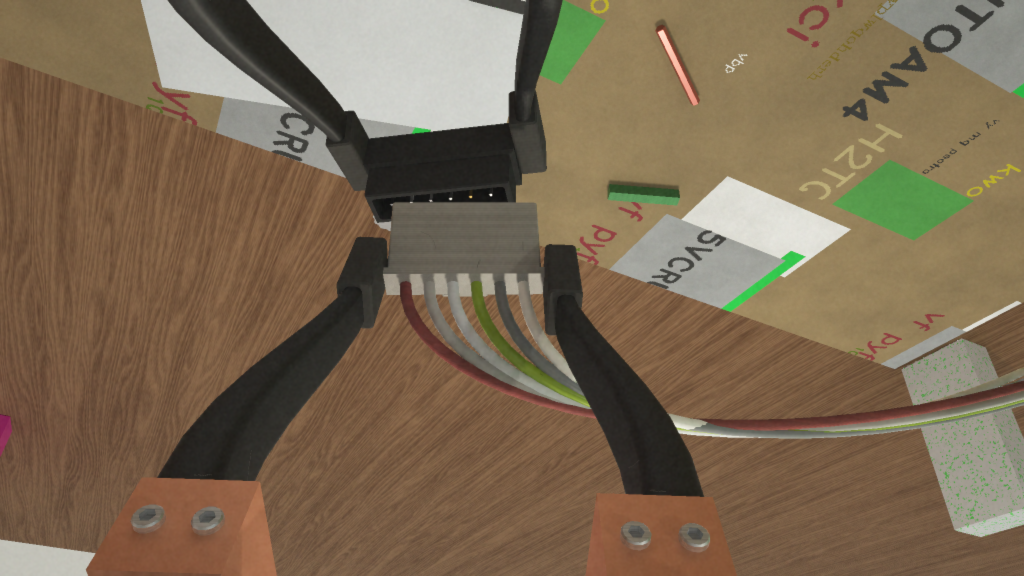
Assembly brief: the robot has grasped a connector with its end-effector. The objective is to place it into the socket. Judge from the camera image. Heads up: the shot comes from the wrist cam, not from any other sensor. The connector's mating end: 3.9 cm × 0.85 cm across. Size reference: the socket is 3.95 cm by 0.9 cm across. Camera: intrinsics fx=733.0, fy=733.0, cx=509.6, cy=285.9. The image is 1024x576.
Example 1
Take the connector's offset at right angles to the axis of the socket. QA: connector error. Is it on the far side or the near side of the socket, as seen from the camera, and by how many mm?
Near side, 9.4 mm
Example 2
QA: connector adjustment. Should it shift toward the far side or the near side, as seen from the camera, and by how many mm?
Far side, 9.4 mm
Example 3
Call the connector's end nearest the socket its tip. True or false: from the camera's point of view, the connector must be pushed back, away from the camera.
True
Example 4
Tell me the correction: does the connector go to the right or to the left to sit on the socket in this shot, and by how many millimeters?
To the left, 7.2 millimeters
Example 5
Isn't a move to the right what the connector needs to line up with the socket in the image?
No
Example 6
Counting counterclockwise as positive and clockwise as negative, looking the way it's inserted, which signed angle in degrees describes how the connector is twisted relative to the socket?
-11°
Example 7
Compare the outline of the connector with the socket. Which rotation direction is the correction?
Counterclockwise
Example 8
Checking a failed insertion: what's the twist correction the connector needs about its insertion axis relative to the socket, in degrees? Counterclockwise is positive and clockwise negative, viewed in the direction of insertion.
11°
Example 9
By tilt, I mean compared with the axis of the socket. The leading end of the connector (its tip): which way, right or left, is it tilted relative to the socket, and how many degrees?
Left, 3°
